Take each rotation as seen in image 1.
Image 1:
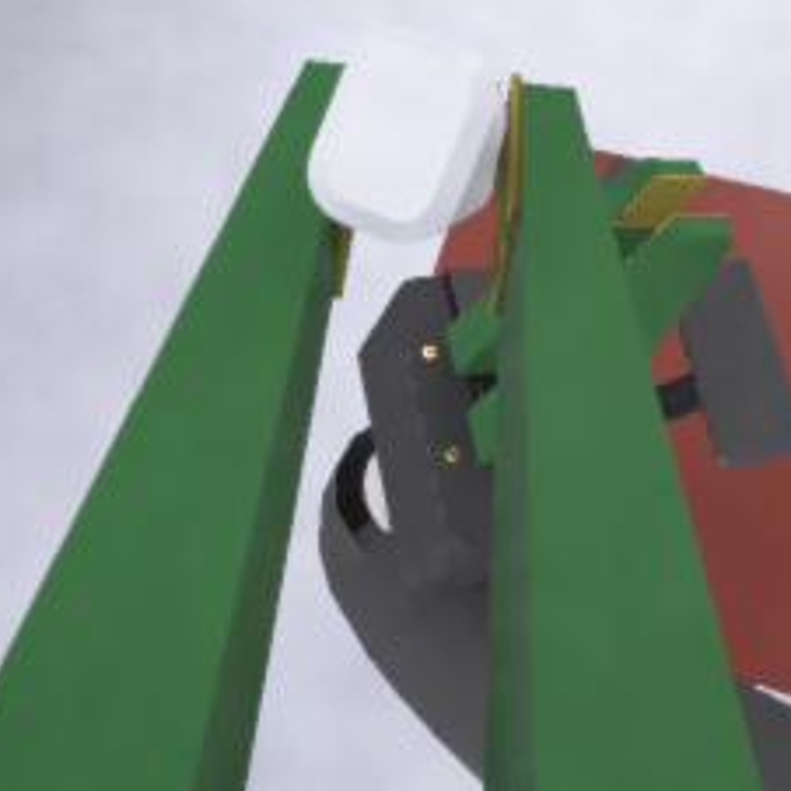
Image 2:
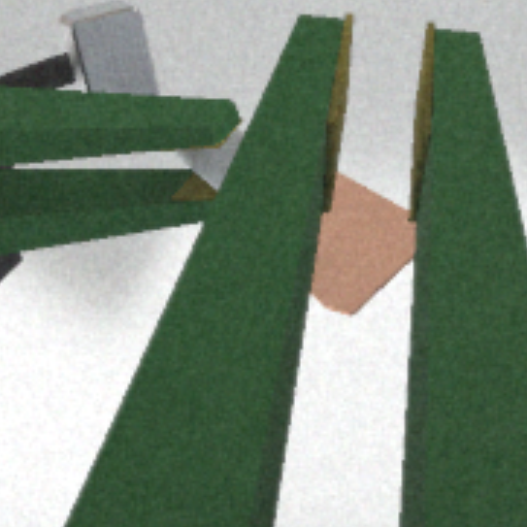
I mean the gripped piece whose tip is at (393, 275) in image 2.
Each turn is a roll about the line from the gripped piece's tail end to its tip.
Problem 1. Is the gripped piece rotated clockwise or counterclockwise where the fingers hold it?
Clockwise

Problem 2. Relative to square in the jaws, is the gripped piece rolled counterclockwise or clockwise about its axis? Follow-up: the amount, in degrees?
Clockwise, 16°
